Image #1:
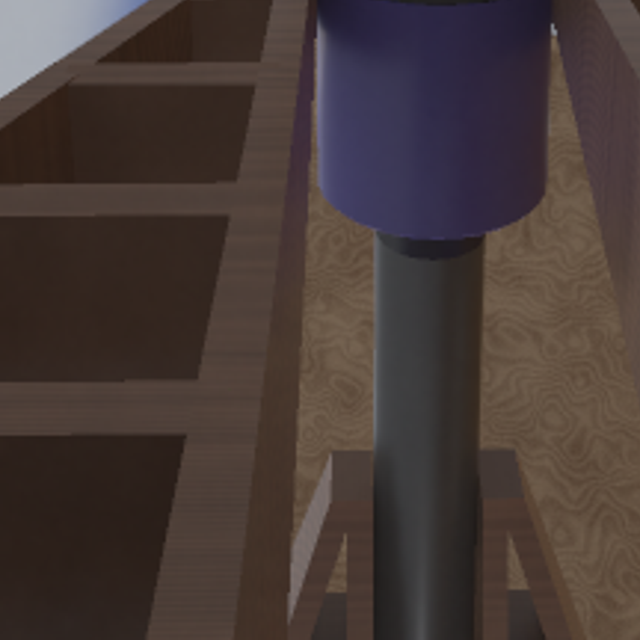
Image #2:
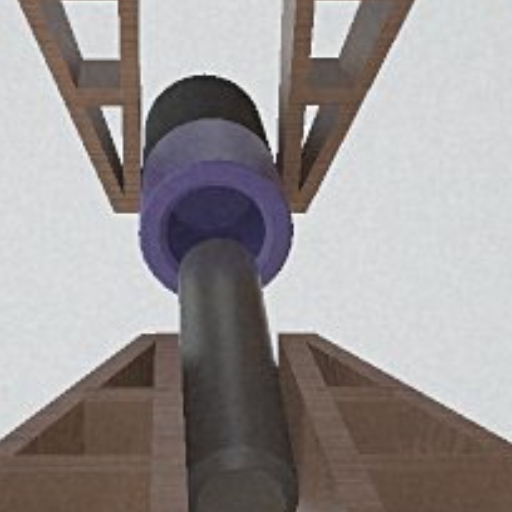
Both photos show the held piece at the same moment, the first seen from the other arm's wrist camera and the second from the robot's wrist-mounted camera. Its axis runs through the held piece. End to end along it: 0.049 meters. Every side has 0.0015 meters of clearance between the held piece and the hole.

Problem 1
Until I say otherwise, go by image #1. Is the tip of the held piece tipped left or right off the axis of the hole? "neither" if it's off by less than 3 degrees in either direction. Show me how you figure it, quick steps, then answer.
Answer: Tip at [430, 216]
30 mm back along its center line: [425, 498]
If it were straight, that would be at [427, 502]
The difference has a component of 2.5 px left
At about 10.39 px/mm, that's 2.5 / 10.39 = 0.2 mm
Its tail end leans asin(0.2 / 30) = 0° that way
Answer: neither
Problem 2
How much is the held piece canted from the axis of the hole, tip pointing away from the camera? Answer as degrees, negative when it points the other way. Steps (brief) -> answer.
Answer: Tip at [430, 216]
30 mm back along its center line: [425, 498]
If it were straight, that would be at [427, 502]
The difference has a component of 3.5 px away from the camera
At about 7.72 px/mm, that's 3.5 / 7.72 = 0.5 mm
Its tail end leans asin(0.5 / 30) = 1° that way, so its tip points towards the camera
Answer: -1
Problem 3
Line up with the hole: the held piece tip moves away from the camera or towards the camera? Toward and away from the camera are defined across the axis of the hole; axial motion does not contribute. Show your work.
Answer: Image #1: tip at [430, 216], hole at [432, 180]
Image #2: tip at [218, 271], hole at [216, 235]
Let g be the gap along the axis, d the offset away from image #1's camera, and s the offset to the right in image #1
s ≈ -0.1 mm
In image #1 it looks 3.1 mm out along the axis: 0.88 g - 0.47 d = 3.1
In image #2 it looks 4.6 mm out along the axis: 0.37 g + 0.93 d + 0.06 s = 4.6
Solving: g = 5.1 mm, d = 2.9 mm
Answer: towards
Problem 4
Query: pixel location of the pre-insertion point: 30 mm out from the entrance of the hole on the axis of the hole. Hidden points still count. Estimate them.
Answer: [428, 477]
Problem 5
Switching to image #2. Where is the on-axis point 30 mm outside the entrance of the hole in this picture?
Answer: [229, 339]
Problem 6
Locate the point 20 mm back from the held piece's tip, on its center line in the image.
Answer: [225, 346]
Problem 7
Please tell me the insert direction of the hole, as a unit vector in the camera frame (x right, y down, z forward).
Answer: [-0.01, -0.38, 0.92]
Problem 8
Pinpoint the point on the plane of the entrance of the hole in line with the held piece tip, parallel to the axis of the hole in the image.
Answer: [216, 256]
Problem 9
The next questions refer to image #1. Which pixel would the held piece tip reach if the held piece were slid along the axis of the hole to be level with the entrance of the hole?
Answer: [431, 164]
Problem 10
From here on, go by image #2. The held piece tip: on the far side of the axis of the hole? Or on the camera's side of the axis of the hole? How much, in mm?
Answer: 2.9 mm to the far side
